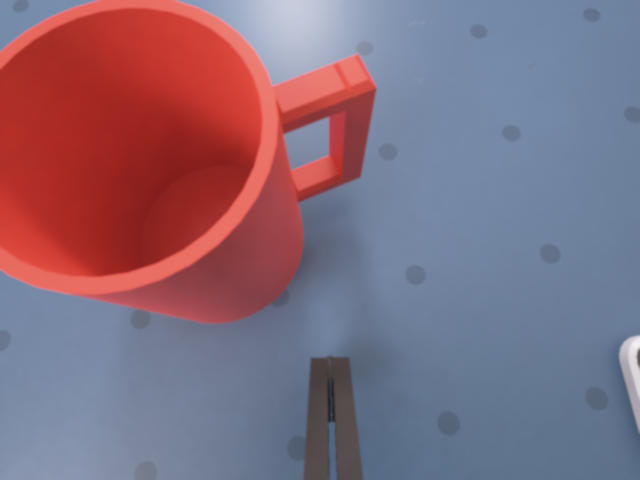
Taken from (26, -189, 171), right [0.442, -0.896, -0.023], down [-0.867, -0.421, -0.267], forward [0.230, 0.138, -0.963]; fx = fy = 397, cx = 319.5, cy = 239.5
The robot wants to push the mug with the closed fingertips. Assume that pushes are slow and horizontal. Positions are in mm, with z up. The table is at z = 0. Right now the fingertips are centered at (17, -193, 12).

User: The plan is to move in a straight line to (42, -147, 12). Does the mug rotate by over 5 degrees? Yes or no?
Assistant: No

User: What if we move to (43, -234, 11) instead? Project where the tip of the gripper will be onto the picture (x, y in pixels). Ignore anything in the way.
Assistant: (455, 363)

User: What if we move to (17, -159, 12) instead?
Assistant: (251, 335)
